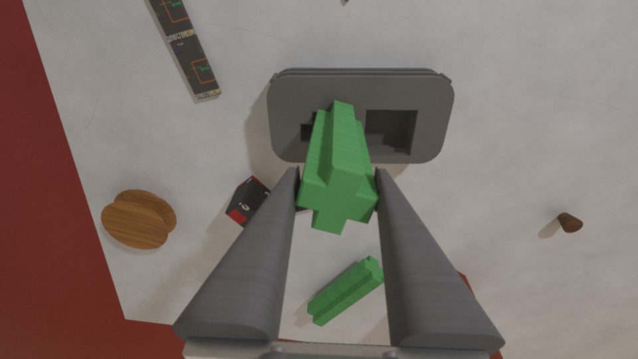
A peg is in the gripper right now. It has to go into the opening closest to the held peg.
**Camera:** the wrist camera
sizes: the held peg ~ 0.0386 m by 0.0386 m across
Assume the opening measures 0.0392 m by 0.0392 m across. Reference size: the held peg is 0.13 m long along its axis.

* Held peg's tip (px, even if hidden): [336, 123]
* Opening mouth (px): [321, 133]
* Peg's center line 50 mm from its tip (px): [336, 144]
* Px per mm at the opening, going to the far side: 1.0
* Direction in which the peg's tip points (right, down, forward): [0.04, -0.47, 0.88]
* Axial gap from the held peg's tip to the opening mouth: 2.9 mm
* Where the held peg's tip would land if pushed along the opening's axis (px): [336, 122]

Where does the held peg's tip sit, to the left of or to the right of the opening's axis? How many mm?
Right, 13.4 mm

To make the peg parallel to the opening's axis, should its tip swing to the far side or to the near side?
Near side

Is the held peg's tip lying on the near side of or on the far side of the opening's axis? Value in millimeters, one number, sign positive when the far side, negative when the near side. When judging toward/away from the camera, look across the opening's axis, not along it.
-10.8

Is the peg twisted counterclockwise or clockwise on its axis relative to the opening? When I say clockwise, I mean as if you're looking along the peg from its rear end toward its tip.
Clockwise

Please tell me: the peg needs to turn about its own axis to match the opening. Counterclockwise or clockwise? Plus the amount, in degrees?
Counterclockwise, 15.9°

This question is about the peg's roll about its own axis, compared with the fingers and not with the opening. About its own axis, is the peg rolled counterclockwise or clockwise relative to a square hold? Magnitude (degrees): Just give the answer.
Clockwise, 16.1°

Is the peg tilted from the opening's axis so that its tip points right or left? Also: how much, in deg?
Right, 1.2°
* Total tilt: 5.2°
